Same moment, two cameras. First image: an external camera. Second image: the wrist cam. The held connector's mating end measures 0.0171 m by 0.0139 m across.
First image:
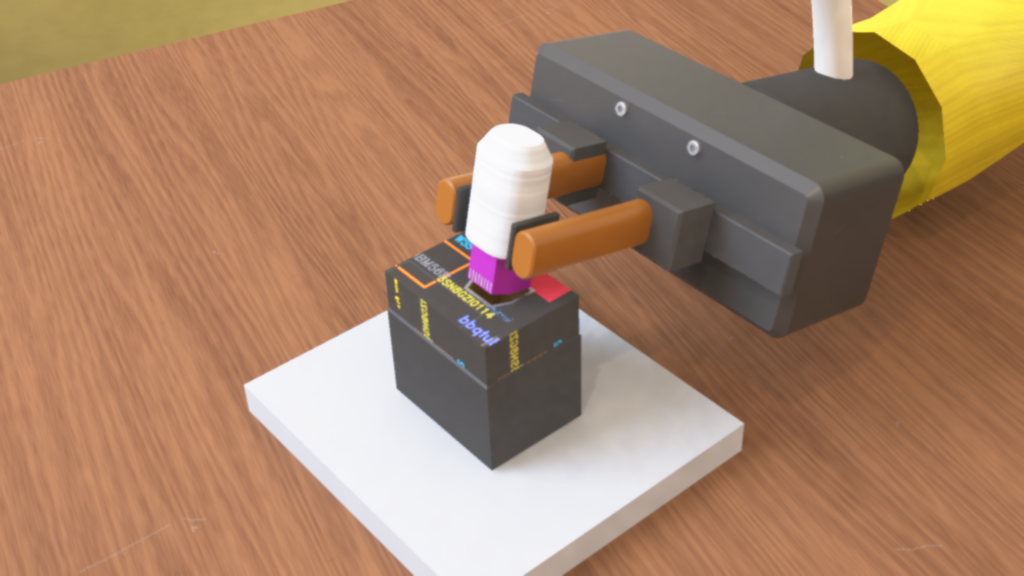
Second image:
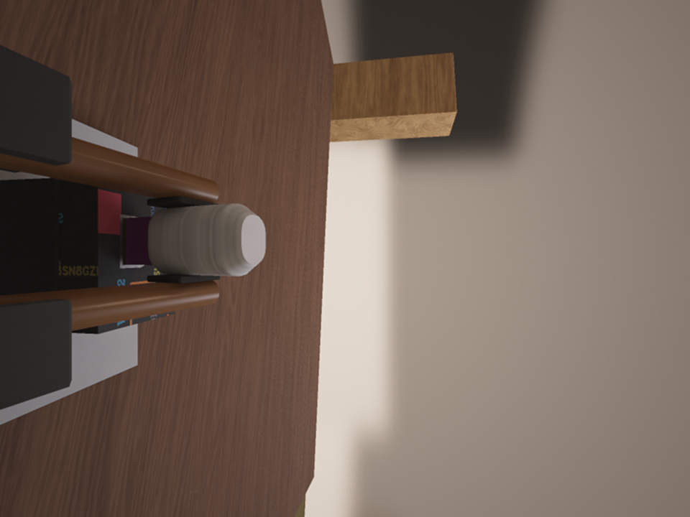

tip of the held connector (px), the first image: (496, 281)
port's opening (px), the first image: (496, 287)
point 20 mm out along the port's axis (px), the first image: (494, 236)
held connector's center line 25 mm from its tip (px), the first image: (506, 211)
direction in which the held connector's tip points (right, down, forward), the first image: [-0.13, 0.86, 0.50]
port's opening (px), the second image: (137, 242)
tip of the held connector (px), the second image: (143, 242)
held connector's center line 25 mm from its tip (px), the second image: (193, 241)
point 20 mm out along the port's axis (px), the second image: (184, 241)
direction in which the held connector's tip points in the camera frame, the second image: [-0.93, 0.00, 0.36]
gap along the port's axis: 2.5 mm
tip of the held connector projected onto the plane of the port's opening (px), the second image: (137, 242)
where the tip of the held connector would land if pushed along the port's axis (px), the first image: (496, 287)

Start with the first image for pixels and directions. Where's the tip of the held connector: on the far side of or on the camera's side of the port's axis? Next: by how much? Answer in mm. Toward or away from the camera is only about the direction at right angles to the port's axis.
0.0 mm

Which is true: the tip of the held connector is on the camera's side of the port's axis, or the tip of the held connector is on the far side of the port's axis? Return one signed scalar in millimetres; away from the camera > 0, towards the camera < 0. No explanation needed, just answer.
0.0

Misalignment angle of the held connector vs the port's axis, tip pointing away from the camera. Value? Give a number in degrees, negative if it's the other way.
-8

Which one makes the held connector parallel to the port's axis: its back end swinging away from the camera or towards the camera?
towards

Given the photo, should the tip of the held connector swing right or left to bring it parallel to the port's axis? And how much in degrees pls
10° right

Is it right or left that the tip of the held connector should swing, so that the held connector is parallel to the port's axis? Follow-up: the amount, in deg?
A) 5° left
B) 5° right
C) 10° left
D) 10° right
D
